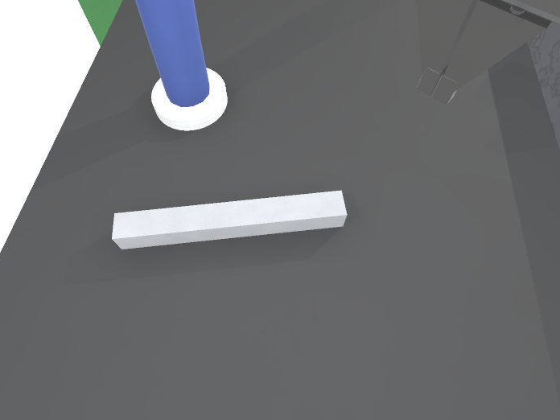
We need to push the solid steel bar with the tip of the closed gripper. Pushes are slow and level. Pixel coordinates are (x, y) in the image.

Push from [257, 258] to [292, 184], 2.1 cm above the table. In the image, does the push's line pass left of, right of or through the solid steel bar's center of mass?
Right of it

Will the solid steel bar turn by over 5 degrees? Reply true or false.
true
